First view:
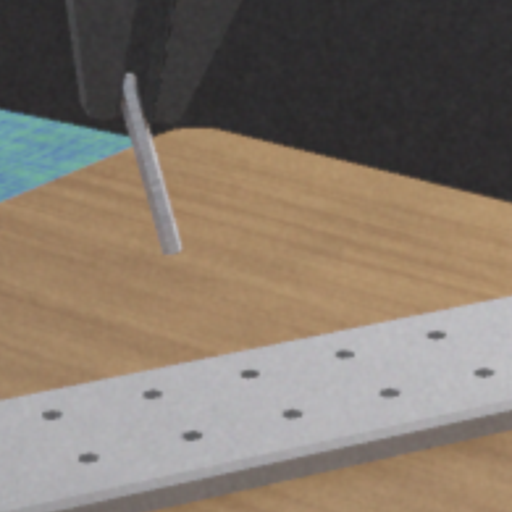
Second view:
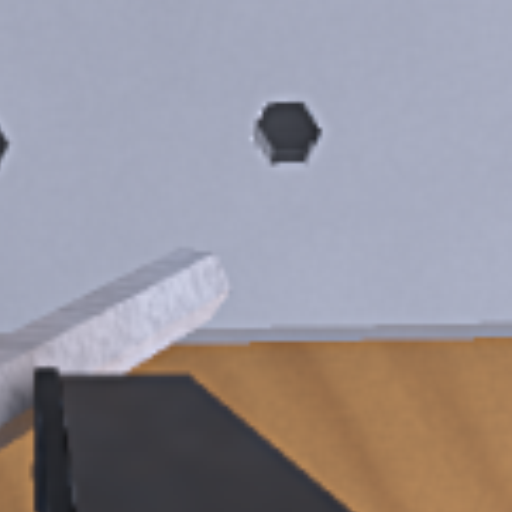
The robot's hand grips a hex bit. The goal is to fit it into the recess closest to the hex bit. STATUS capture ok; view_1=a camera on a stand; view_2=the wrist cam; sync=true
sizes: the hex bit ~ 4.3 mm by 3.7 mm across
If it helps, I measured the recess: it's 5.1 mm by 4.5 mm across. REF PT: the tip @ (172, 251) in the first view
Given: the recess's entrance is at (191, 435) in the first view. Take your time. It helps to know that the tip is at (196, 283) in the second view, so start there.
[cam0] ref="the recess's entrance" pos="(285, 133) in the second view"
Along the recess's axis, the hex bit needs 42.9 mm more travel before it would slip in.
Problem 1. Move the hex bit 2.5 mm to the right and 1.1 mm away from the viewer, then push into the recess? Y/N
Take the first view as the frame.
No. Tilt the hex bit's back end 13° to the right, pivoting on its tip. Turn it 5° anticlockwise, as seen from its back end. Then make that move, and slide it straight in.
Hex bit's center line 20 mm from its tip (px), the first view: (147, 163)
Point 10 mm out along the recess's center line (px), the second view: (277, 160)
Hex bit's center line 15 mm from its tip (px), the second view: (107, 332)
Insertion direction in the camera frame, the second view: [0.18, -0.29, 0.94]
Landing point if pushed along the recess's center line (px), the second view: (249, 136)
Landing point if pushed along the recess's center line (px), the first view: (179, 438)
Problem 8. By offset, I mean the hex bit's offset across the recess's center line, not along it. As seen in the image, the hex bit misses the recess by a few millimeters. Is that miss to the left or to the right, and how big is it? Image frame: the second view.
To the left, 2.7 mm
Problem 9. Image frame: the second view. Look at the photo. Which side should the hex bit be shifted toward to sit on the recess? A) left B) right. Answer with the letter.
B
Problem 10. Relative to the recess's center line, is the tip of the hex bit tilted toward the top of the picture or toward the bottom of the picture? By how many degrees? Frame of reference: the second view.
Down, 5°
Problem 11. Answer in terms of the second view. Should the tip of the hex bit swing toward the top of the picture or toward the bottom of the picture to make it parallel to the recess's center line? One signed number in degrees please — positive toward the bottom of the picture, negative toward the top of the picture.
-5
